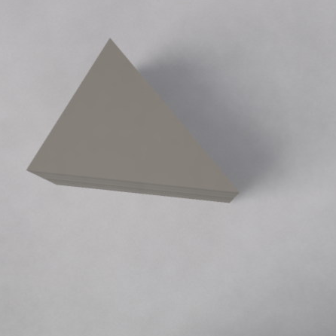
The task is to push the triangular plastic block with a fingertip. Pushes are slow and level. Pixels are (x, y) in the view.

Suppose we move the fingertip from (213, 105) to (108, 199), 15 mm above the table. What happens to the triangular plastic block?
It slides, and turns clockwise by about 40° (seen from above).
